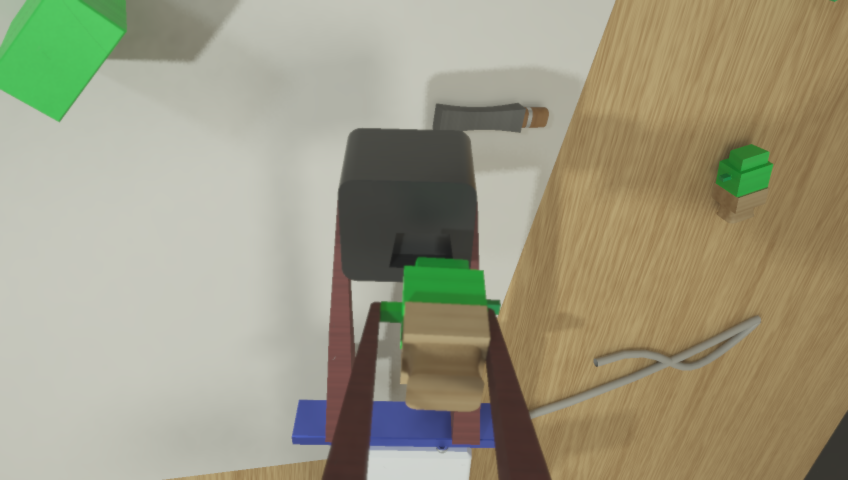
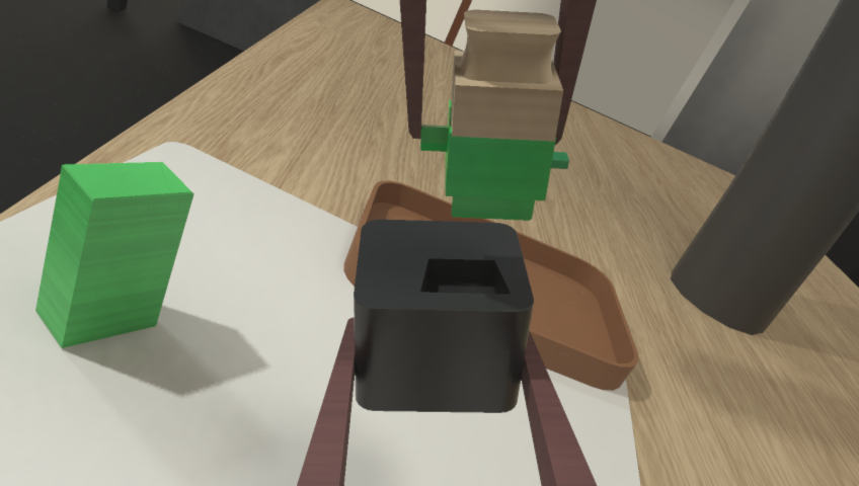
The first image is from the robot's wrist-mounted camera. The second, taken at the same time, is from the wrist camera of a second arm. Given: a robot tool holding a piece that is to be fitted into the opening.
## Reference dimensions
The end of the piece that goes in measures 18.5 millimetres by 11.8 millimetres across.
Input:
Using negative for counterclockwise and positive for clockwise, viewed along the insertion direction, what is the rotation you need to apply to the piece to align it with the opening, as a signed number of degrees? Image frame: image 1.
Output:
-2°

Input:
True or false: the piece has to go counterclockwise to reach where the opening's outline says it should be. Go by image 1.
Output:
True.

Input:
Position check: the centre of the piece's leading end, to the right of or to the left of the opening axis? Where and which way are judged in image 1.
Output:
right

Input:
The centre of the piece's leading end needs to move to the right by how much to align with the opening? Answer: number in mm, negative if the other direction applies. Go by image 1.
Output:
-5.6

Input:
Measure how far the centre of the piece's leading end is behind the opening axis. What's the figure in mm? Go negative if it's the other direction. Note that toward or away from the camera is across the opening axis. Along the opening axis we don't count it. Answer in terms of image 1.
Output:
-4.9

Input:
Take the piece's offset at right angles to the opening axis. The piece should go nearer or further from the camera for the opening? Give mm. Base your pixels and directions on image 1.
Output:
Further, 4.9 mm.

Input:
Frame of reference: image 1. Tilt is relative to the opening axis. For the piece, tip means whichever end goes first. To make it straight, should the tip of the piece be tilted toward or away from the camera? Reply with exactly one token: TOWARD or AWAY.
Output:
AWAY

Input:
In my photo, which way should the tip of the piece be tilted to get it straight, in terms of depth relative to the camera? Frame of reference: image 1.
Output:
Away from the camera
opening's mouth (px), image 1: (422, 251)
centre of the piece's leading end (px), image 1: (441, 272)
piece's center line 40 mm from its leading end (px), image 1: (444, 383)
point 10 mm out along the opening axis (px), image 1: (422, 271)
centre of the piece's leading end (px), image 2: (489, 205)
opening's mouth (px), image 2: (463, 275)
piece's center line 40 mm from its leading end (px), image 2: (509, 37)
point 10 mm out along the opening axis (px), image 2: (466, 240)
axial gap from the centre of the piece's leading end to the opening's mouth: 16.6 mm
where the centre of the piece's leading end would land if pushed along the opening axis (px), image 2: (483, 264)
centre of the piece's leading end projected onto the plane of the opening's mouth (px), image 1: (439, 238)
